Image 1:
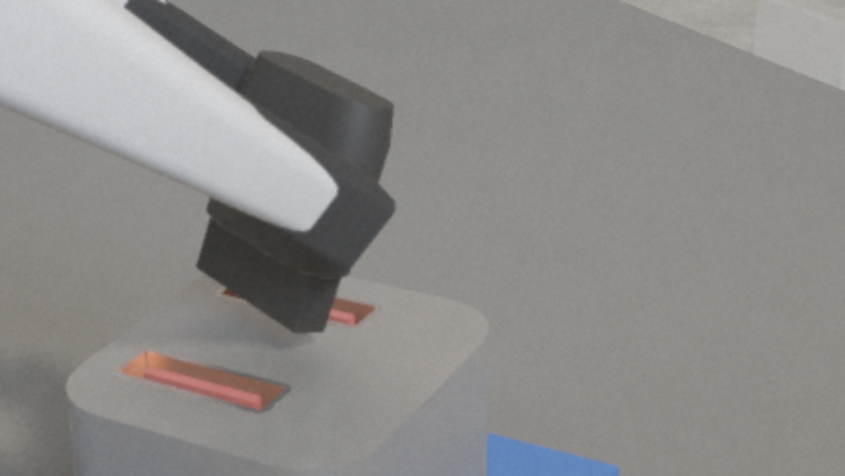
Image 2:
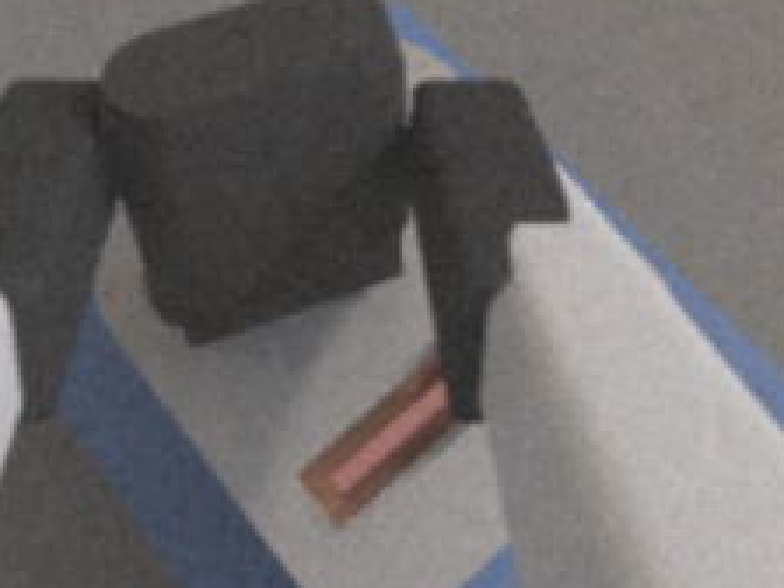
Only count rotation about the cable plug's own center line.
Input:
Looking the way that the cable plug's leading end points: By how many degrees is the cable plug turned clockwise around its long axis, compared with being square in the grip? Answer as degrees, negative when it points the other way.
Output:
-19.0
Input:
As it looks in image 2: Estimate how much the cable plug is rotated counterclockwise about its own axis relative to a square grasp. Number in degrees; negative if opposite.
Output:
19.0
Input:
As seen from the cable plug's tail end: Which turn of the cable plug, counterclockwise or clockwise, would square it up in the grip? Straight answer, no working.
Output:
Clockwise
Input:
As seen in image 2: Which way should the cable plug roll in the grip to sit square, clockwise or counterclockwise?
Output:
Clockwise
